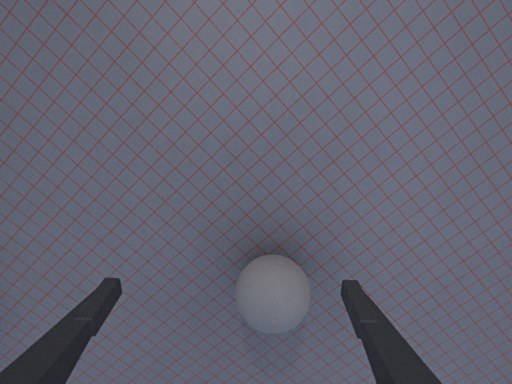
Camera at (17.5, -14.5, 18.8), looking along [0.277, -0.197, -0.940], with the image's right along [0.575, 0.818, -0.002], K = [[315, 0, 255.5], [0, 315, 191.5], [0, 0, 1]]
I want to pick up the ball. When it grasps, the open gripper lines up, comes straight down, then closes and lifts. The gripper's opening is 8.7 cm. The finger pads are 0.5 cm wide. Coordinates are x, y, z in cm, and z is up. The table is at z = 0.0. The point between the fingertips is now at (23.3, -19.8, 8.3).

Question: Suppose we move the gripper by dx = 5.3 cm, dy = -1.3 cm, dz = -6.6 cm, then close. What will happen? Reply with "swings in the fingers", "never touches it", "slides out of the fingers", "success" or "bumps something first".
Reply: success
